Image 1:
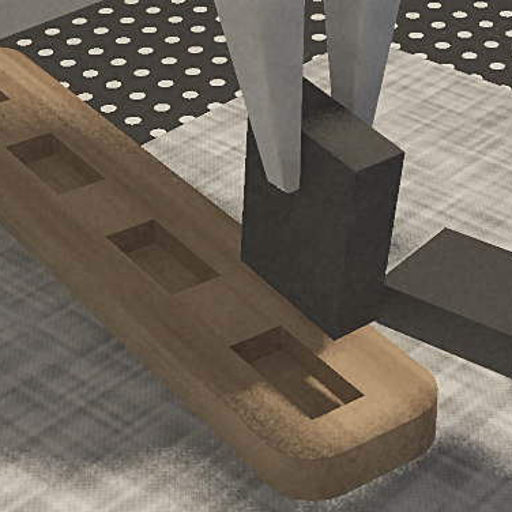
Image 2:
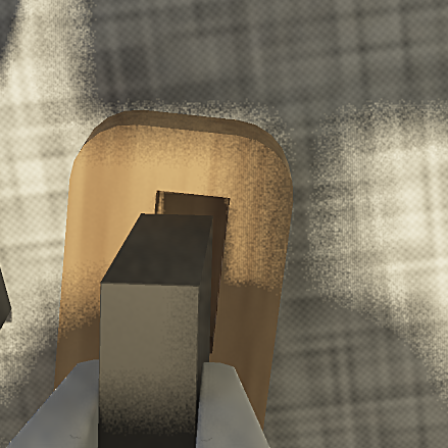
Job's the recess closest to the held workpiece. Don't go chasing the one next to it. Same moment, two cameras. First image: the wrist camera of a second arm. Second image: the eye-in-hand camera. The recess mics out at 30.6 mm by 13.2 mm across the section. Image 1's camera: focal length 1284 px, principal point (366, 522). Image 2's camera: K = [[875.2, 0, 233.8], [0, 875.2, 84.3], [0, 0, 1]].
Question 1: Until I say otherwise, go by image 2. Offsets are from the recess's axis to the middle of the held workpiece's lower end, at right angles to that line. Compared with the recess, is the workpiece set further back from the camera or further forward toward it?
Further forward
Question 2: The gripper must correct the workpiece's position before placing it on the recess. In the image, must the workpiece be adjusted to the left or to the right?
To the right
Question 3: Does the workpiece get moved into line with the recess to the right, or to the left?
right
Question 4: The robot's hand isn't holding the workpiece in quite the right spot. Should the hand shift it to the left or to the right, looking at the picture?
It should shift it to the right.
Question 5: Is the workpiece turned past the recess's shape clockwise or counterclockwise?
counterclockwise
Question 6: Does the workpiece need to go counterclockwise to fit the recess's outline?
No
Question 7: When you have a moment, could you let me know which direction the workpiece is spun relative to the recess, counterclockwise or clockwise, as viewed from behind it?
Counterclockwise
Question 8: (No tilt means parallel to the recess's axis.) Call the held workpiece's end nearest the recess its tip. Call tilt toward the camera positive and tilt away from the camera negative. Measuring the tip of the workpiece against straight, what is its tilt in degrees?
-8°
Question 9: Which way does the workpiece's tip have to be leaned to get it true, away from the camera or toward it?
Toward
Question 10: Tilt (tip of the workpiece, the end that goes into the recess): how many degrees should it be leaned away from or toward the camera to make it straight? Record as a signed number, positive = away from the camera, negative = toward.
-8°
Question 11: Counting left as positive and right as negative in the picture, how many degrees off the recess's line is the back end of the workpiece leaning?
2°
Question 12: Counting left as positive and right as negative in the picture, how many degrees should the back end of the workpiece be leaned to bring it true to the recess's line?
-2°
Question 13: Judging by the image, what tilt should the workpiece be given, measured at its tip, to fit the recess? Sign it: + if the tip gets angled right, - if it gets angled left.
-2°
